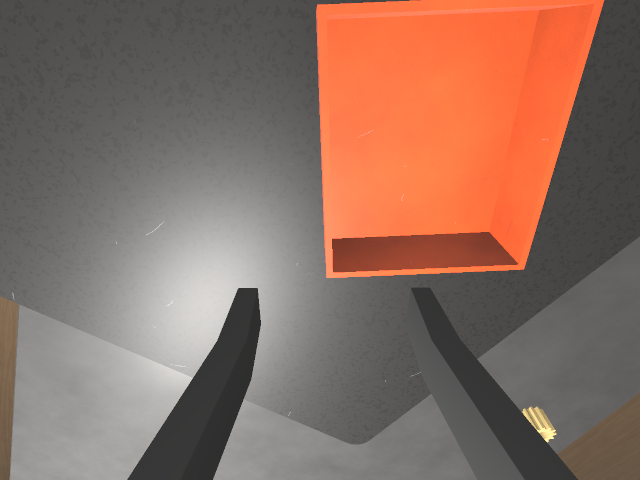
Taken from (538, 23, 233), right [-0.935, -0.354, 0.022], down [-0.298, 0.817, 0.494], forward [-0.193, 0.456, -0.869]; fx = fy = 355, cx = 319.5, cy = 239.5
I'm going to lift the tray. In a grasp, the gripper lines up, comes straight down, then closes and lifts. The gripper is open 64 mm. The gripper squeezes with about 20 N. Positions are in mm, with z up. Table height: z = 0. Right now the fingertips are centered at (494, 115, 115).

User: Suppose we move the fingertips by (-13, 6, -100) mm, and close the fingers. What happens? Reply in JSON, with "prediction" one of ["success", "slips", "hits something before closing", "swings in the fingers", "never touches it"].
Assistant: {"prediction": "success"}

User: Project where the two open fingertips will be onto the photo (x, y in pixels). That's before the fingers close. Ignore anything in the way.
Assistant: (293, 222) and (386, 222)

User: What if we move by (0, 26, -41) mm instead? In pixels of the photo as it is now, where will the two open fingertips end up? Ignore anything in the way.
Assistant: (255, 293) and (369, 293)

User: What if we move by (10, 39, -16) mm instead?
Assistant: (224, 336) and (348, 335)

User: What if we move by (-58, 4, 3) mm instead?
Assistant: (379, 351) and (516, 350)

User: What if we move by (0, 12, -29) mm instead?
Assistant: (260, 286) and (383, 286)

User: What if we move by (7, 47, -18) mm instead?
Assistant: (226, 347) and (347, 346)

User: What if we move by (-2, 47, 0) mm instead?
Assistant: (237, 378) and (367, 376)

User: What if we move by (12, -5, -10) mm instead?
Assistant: (238, 276) and (383, 276)

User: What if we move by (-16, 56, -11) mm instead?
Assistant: (261, 377) and (379, 376)
